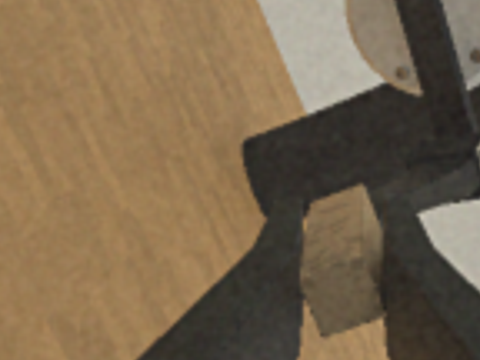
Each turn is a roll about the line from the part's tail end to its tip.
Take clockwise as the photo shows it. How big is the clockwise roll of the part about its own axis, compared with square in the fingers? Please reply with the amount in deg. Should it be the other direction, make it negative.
-21

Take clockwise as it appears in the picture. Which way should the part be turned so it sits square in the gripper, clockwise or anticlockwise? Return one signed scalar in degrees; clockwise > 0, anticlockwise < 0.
21

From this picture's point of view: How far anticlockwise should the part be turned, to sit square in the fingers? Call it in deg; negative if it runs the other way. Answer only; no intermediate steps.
-21
